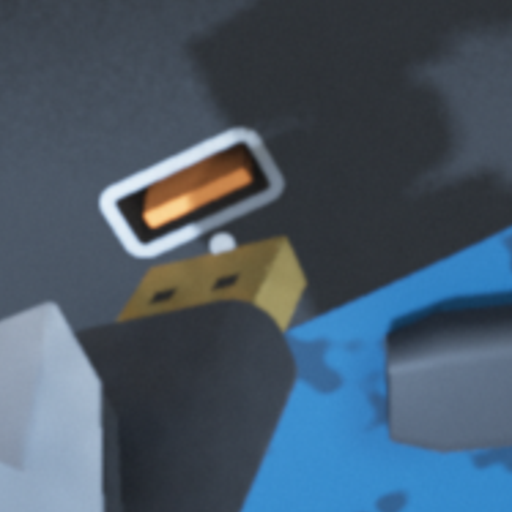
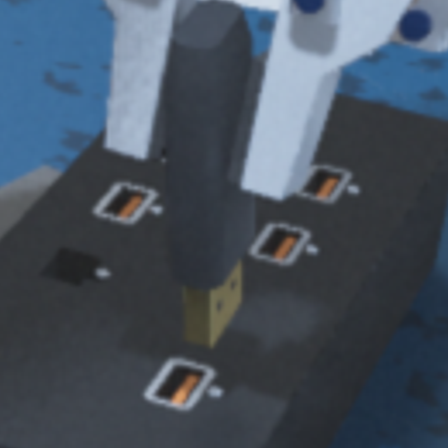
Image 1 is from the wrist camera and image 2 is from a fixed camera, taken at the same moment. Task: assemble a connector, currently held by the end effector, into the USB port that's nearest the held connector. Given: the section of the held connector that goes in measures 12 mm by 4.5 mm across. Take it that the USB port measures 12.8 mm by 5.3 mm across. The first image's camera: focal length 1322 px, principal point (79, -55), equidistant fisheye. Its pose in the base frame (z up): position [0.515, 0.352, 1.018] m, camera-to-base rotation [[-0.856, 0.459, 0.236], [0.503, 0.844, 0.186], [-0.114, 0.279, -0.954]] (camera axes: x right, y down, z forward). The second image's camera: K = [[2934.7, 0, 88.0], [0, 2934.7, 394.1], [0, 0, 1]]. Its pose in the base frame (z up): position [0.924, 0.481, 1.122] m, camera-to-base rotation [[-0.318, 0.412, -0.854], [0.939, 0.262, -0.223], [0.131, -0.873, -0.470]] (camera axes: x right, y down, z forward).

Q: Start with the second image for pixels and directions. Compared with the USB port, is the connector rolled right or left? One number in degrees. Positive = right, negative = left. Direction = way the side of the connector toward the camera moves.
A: -5
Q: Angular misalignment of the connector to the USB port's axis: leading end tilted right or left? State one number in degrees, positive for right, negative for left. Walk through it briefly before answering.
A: Leading end at (213, 321)
50 mm back along its center line: (208, 37)
If it were straight, that would be at (266, 7)
The difference has a component of 52.6 px left
At about 7.17 px/mm, that's 52.6 / 7.17 = 7.3 mm
Its rear end leans asin(7.3 / 50) = 8° that way, so its leading end points right
Answer: 8
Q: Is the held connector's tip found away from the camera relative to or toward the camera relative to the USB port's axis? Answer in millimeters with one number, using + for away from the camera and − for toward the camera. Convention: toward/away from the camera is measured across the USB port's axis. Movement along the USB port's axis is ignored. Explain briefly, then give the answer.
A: The second image: leading end at (213, 321), USB port at (180, 384)
The first image: leading end at (226, 275), USB port at (191, 194)
Let g be the gap along the axis, d the offset away from the second image's camera, and s the offset to the right in the second image
s ≈ 3.3 mm
In the second image it looks 10.0 mm out along the axis: 0.89 g + 0.46 d = 10.0
In the first image it looks 6.1 mm out along the axis: 0.46 g - 0.63 d + 0.63 s = 6.1
Solving: g = 10.6 mm, d = 1.3 mm
Answer: 1.3
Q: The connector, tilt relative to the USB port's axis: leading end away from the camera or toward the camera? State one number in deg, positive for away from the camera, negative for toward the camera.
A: 13
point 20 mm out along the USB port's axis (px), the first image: (181, 320)
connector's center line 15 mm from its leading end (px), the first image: (166, 385)
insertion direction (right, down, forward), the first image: [0.11, -0.28, 0.95]
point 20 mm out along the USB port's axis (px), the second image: (200, 265)
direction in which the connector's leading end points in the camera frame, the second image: [0.04, 0.77, 0.64]
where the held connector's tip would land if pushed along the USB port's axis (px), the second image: (202, 383)
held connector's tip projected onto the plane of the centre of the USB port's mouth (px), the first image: (228, 211)
